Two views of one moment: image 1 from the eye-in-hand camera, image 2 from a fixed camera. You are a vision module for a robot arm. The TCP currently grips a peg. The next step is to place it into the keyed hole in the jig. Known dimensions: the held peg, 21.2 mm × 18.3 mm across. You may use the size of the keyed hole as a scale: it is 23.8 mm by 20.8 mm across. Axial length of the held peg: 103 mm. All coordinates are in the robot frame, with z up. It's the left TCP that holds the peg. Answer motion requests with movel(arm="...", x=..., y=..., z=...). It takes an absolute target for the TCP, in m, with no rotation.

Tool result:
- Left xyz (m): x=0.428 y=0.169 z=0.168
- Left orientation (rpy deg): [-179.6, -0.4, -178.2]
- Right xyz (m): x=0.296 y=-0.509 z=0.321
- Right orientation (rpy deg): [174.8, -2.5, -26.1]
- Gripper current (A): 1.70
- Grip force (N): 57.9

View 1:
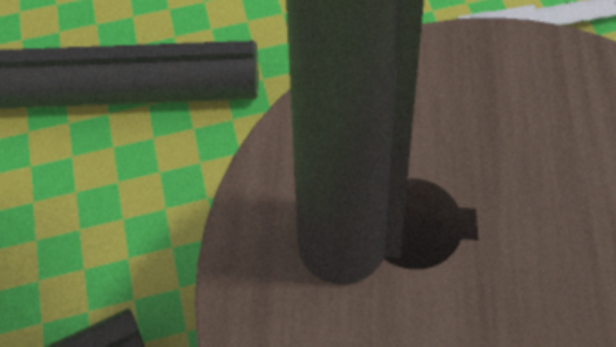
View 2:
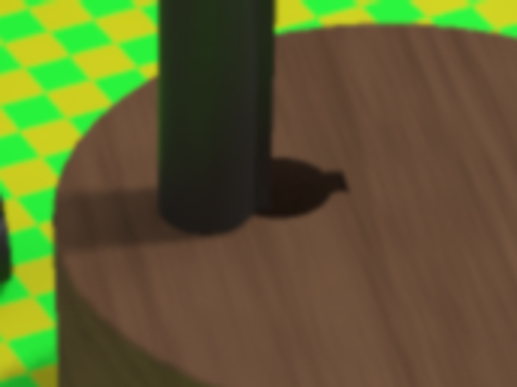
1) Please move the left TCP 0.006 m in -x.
movel(arm="left", x=0.422, y=0.169, z=0.168)

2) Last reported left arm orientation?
[-179.6, -0.4, -178.2]
